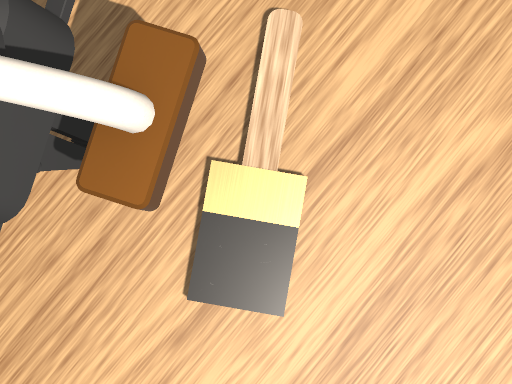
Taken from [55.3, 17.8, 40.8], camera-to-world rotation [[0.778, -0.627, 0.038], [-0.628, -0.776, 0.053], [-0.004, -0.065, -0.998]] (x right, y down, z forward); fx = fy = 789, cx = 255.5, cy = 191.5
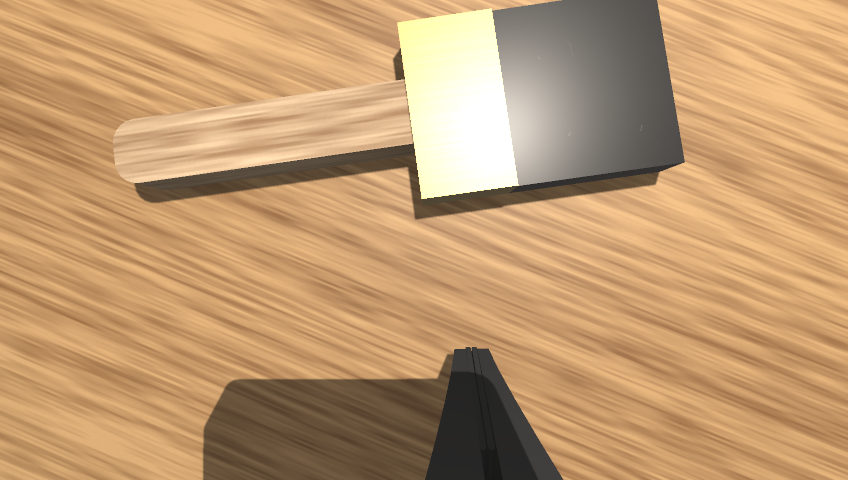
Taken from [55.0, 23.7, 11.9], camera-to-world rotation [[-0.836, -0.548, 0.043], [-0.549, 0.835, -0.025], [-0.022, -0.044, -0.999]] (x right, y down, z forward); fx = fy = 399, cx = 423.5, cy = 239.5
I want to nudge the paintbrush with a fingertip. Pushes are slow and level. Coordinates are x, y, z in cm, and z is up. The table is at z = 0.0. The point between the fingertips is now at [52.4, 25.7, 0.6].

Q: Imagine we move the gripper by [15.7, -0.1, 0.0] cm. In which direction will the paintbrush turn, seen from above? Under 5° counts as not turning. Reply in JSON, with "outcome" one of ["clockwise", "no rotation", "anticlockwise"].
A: {"outcome": "clockwise"}
